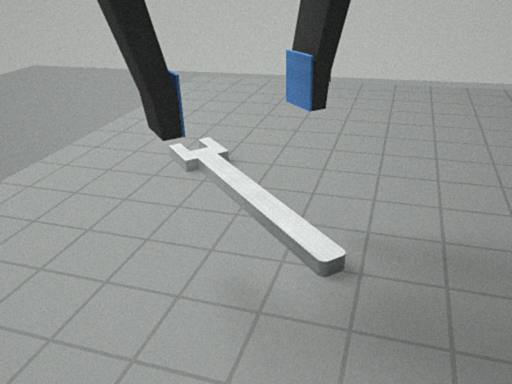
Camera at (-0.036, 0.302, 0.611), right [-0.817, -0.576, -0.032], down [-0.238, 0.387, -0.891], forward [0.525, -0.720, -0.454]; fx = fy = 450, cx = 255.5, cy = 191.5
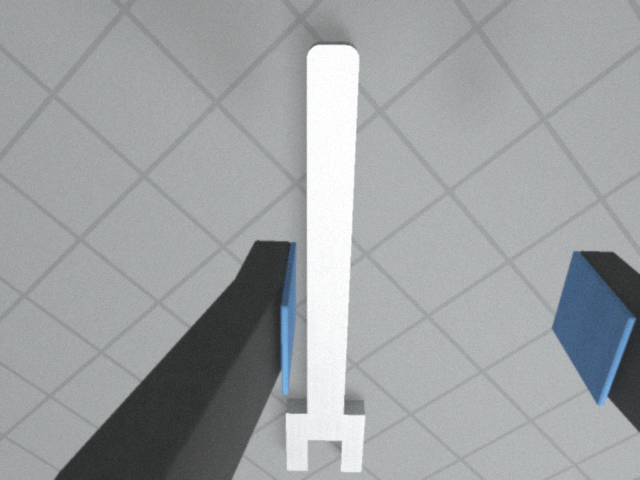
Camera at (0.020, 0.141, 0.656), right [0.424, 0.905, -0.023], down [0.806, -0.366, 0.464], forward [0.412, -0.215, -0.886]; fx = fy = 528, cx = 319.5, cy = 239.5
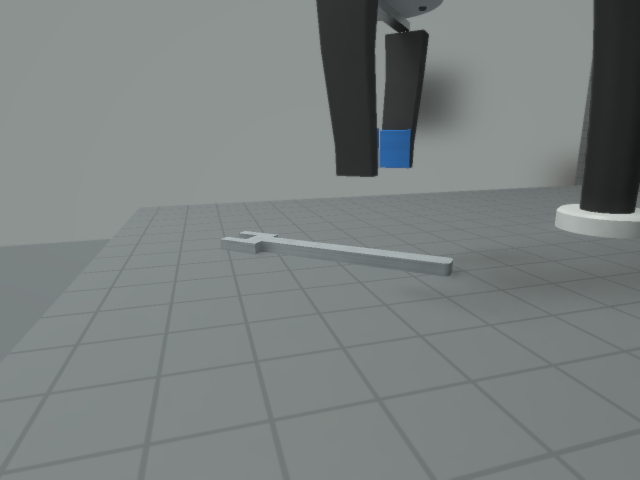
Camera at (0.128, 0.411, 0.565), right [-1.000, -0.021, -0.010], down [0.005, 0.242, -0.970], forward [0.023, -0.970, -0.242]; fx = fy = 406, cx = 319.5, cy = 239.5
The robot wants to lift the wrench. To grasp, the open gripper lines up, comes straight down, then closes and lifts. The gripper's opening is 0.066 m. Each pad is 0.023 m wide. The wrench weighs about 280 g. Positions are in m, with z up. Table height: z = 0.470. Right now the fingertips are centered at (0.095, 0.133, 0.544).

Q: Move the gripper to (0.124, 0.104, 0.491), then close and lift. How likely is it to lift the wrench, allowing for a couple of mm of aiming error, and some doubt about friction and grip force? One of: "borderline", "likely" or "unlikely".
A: unlikely

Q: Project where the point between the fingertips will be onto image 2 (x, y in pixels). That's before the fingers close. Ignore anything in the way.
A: (359, 296)
